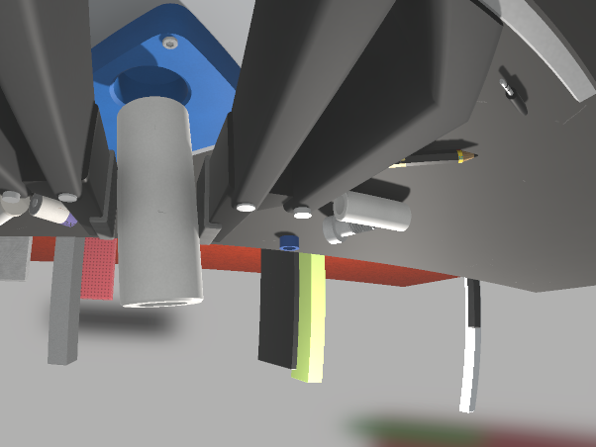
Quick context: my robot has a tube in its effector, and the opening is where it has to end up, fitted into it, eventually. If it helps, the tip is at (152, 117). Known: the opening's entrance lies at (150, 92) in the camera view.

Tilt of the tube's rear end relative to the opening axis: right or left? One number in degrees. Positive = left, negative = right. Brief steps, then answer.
Tip at (152, 117)
50 mm back along its center line: (158, 233)
If it were straight, that would be at (144, 233)
The difference has a component of 13.9 px right
At about 2.82 px/mm, that's 13.9 / 2.82 = 4.9 mm
Its rear end leans asin(4.9 / 50) = 6° that way, so its tip points left
So: -6

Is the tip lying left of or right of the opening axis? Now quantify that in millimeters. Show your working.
Tip at (152, 117), opening at (150, 92)
Gap along the axis ≈ 14.6 mm
Pushed straight in, it lands at (155, 91)
Its miss has a component of 4.6 px right
Scale that way ≈ 2.37 px/mm
Offset = 4.6 / 2.37 = 1.9 mm
So: right, 1.9 mm
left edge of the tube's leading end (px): (116, 118)
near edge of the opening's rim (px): (152, 68)
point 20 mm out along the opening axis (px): (146, 129)
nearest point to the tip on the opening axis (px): (147, 118)
